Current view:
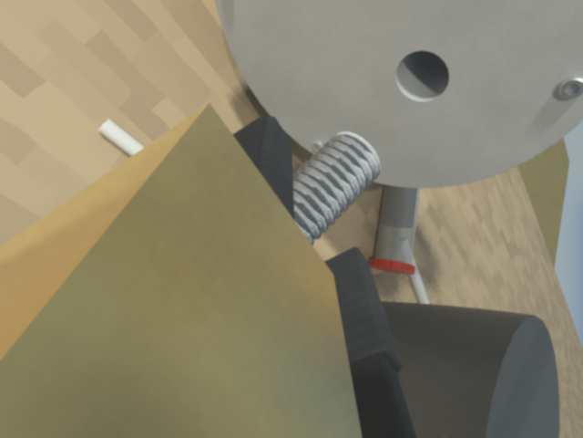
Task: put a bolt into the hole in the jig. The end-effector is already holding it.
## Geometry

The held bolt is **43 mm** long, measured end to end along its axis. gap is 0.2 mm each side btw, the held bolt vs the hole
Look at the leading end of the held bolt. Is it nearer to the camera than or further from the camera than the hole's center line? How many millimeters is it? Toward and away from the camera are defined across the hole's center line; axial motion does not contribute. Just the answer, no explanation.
3.4 mm further

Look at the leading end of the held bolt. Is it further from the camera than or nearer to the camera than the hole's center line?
Further

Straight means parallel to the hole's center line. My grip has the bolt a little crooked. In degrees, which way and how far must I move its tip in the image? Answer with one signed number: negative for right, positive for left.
8°

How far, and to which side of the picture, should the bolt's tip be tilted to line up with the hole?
8° to the left

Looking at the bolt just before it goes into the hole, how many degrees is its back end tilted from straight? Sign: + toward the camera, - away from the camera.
-10°
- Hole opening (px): [421, 77]
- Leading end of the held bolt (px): [356, 155]
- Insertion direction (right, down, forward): [0.53, -0.69, 0.50]
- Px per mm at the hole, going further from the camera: 3.1
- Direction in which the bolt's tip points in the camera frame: [0.67, -0.66, 0.33]
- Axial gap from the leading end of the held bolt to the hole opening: 39.1 mm
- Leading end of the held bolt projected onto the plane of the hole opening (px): [409, 82]
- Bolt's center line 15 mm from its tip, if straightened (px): [329, 192]
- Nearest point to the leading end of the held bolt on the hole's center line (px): [369, 152]
